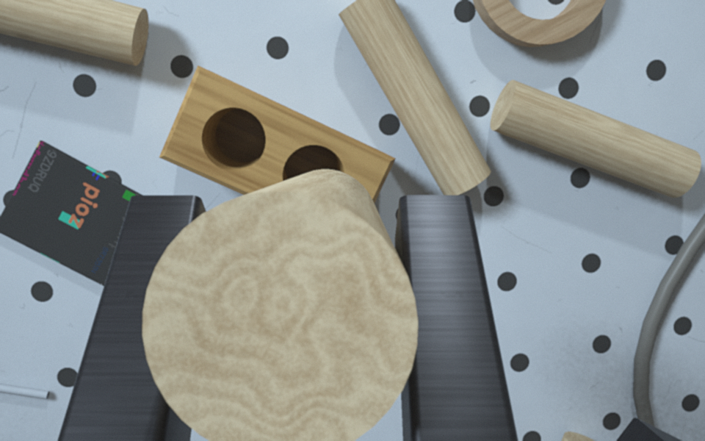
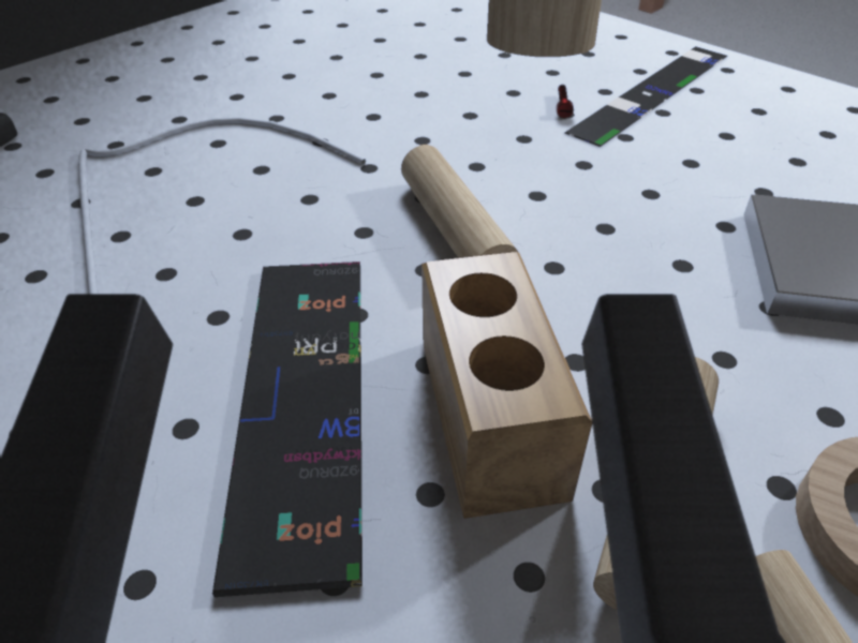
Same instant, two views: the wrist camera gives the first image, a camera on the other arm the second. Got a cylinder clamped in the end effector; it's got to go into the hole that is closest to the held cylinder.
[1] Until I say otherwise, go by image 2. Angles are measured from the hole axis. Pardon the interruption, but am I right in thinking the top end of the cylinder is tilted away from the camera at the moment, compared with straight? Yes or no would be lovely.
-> Yes
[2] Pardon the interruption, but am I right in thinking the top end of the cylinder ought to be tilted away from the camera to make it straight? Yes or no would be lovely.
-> No
